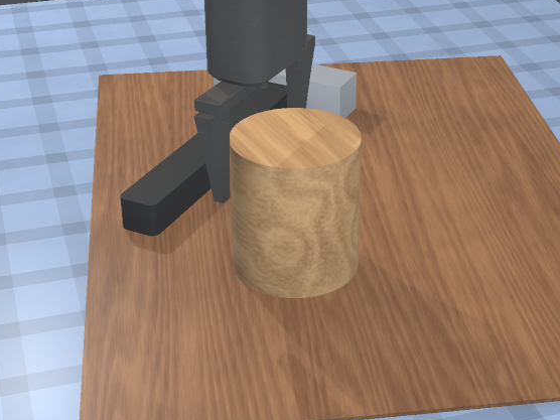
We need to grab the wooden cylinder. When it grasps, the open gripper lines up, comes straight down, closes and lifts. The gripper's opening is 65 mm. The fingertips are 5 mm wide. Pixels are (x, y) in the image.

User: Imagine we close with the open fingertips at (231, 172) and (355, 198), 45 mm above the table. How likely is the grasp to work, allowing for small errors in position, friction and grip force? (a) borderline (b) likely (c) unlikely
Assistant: a
